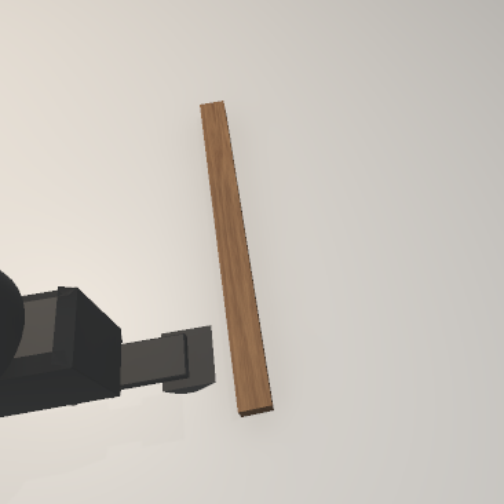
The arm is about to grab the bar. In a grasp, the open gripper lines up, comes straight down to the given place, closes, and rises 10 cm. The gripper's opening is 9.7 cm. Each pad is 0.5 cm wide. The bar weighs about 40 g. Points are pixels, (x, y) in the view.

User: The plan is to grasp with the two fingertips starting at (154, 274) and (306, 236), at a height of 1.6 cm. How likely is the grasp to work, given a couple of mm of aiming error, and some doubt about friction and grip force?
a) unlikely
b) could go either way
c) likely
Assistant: b
